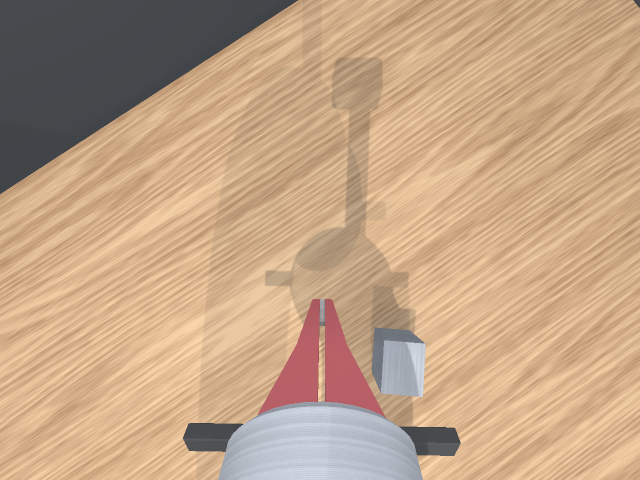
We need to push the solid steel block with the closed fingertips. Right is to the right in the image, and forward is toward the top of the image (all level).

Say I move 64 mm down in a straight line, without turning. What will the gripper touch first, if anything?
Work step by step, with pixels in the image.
Path of the gripper's tip: (322, 301) to (322, 289)
Height above the table: 42 mm to -22 mm
After 42 mm, a finger hits the table at (323, 294).
Answer: The table
